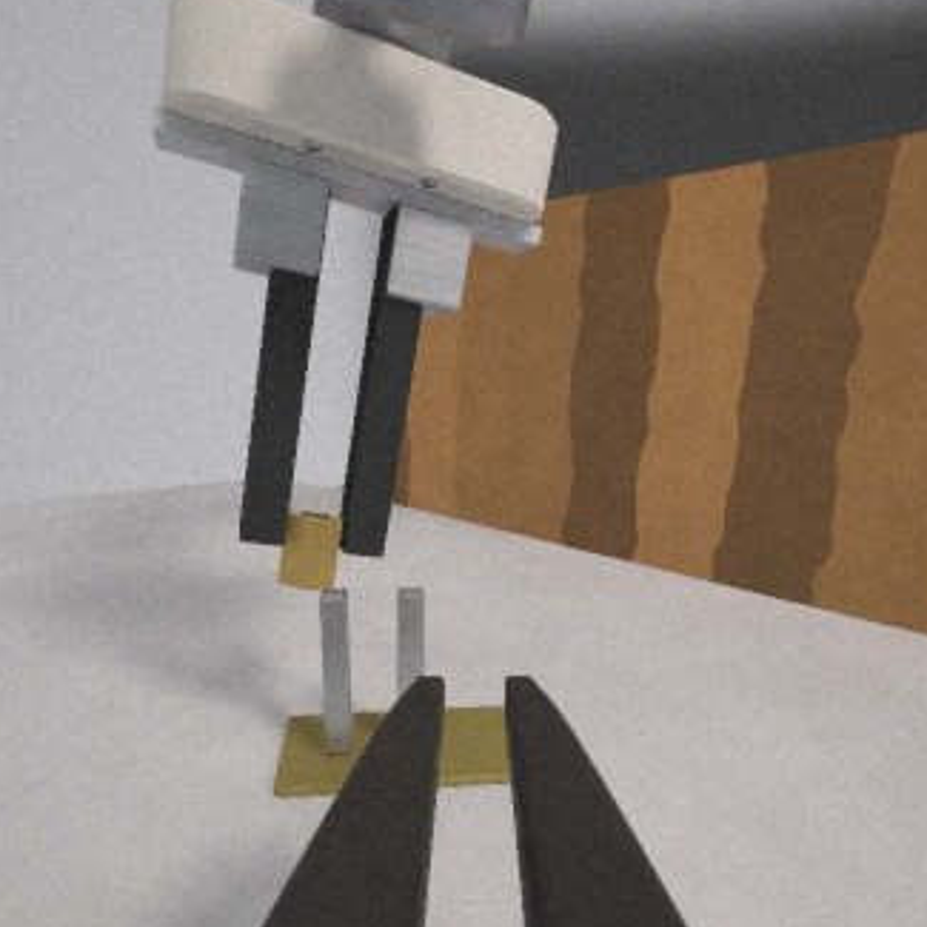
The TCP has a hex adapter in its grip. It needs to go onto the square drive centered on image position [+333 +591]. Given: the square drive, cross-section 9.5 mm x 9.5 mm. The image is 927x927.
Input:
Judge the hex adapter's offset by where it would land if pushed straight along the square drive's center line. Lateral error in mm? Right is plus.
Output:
-9.3 mm
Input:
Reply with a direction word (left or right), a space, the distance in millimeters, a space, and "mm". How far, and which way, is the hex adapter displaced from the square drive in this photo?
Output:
left 9.3 mm
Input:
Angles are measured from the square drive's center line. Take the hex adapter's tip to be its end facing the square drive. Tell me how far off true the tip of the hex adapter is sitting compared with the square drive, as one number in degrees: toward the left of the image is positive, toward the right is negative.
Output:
10°
